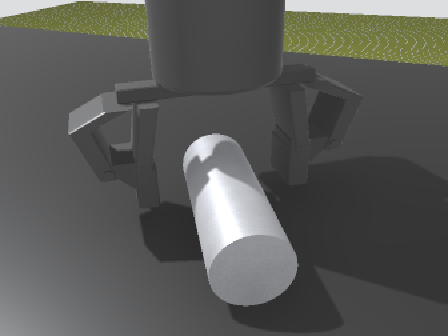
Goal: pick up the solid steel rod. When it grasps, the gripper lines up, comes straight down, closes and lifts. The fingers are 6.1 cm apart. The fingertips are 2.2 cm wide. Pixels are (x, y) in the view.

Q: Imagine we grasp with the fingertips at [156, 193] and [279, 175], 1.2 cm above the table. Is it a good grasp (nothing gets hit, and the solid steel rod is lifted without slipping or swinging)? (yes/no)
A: yes
